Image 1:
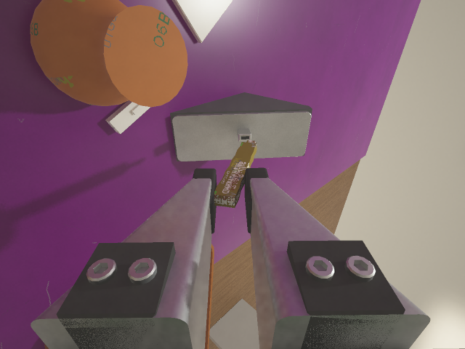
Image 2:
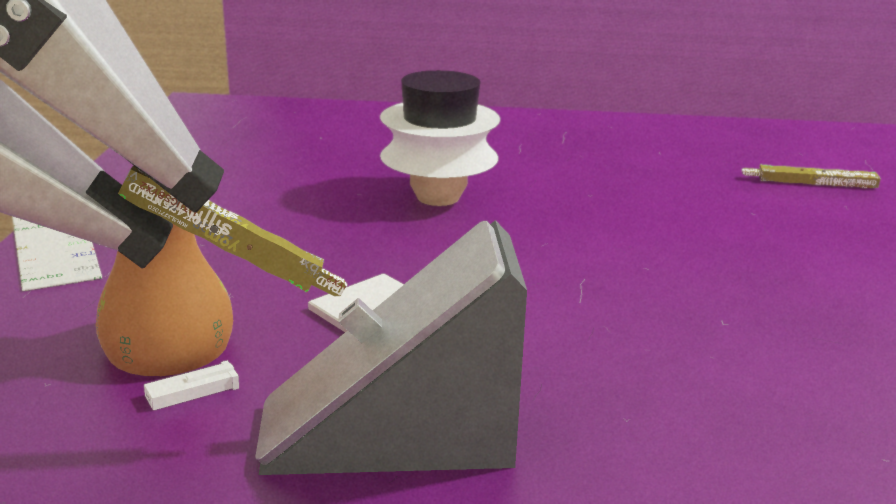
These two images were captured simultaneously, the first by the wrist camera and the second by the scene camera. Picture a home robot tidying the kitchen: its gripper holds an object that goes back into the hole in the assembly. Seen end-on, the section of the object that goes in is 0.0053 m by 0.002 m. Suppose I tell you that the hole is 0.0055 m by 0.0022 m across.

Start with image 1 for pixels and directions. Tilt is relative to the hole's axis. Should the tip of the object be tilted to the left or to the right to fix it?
The tip should be tilted to the left.
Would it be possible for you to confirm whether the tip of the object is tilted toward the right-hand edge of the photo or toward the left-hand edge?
It is tilted toward the right-hand edge.
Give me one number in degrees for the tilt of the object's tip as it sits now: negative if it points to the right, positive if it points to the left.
-15.7°
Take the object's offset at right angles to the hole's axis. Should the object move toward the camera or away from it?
toward
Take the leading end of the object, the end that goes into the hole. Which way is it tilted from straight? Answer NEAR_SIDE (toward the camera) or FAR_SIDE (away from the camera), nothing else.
FAR_SIDE
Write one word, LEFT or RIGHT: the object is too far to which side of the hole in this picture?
RIGHT
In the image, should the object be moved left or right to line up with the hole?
Left
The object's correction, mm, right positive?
-3 mm
